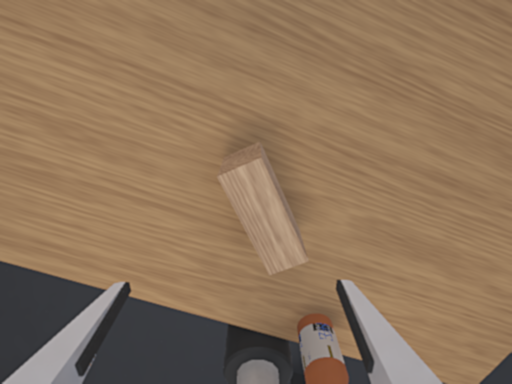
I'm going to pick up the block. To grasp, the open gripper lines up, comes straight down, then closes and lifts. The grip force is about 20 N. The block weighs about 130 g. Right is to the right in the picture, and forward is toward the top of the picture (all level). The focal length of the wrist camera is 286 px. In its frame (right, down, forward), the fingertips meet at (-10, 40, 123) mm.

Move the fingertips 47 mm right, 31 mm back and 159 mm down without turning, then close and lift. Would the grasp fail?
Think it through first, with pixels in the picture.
Open fingertips: (248, 199) and (337, 198)
Their height above the table: 10 mm
Way in: a finger hits the block at (245, 219).
Answer: Yes.

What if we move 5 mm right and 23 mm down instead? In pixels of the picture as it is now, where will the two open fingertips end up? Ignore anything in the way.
(159, 254) and (334, 252)

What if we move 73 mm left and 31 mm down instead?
(15, 245) and (181, 243)

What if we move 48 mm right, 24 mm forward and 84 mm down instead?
(246, 170) and (378, 168)

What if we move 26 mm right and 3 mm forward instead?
(190, 279) and (397, 277)

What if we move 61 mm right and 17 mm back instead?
(272, 315) and (466, 313)

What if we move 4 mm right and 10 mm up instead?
(130, 303) and (352, 301)

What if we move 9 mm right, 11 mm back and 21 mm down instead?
(168, 273) and (340, 272)
